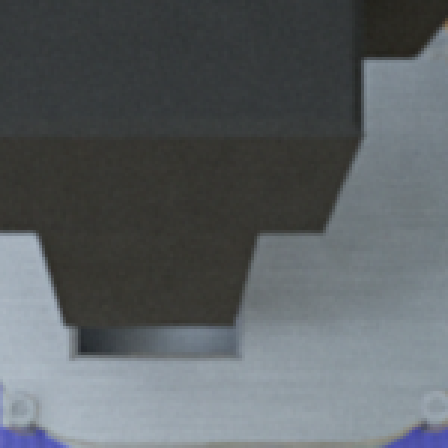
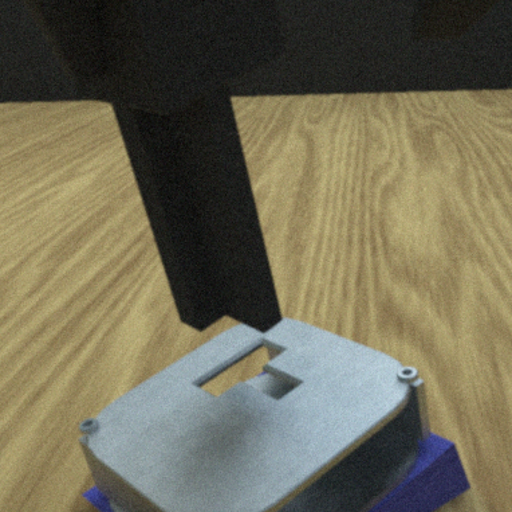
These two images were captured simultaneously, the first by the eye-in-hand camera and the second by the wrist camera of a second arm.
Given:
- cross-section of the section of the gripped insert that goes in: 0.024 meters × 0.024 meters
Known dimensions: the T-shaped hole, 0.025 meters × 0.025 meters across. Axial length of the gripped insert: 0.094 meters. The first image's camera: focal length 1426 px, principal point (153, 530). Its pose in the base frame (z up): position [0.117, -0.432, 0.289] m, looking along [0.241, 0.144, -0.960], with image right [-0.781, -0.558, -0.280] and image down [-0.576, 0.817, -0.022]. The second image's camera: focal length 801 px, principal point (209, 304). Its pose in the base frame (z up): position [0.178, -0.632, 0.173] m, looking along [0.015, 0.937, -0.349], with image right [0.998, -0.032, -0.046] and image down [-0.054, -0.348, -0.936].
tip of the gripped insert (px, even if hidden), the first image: (149, 245)
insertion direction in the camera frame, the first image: [0.05, 0.02, 1.00]
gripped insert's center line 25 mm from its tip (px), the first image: (148, 192)
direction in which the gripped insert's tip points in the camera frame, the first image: [0.00, 0.07, 1.00]
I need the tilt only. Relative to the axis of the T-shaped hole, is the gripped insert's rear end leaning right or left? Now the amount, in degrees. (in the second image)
1° left
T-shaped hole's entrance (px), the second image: (257, 374)
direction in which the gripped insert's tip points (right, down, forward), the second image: [0.24, 0.82, 0.53]
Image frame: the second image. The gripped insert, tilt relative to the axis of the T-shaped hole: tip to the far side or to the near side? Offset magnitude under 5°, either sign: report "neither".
neither
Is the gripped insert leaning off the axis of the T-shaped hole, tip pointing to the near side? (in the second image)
no
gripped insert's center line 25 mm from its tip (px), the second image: (221, 234)
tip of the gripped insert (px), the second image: (243, 316)
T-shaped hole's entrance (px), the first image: (155, 273)
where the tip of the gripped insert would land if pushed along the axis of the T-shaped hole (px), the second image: (257, 374)
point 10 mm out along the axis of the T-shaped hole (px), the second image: (250, 344)
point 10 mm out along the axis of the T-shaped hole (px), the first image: (152, 259)
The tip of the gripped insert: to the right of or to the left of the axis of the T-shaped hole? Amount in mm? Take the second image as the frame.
0 mm
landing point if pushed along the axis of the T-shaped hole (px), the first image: (155, 273)
